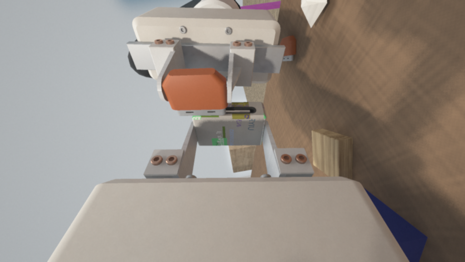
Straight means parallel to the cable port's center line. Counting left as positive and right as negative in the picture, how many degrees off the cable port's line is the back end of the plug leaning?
3°

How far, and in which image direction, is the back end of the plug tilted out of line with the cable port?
3° to the left

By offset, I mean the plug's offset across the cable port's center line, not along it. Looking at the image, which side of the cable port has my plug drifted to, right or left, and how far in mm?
Left, 20.4 mm

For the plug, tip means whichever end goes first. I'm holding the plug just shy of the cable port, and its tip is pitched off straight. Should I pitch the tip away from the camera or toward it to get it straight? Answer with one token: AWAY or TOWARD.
TOWARD
